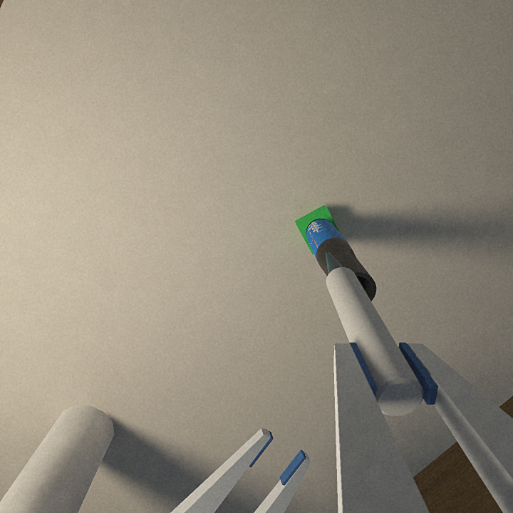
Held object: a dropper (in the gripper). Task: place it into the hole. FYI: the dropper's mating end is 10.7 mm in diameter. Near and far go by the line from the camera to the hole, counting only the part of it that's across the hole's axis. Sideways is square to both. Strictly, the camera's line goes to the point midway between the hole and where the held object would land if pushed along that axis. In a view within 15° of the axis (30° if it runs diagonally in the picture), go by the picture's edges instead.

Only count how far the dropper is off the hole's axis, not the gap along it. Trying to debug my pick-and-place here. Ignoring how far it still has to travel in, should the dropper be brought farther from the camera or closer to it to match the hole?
Farther
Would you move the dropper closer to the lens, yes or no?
No
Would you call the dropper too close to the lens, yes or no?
Yes
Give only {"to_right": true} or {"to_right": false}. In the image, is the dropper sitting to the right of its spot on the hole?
{"to_right": false}
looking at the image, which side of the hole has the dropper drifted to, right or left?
left
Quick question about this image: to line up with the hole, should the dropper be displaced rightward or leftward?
It should be displaced rightward.
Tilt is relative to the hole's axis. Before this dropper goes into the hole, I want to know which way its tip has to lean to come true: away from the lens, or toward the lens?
Away from the lens
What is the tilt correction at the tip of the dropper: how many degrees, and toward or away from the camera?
4° away from the camera
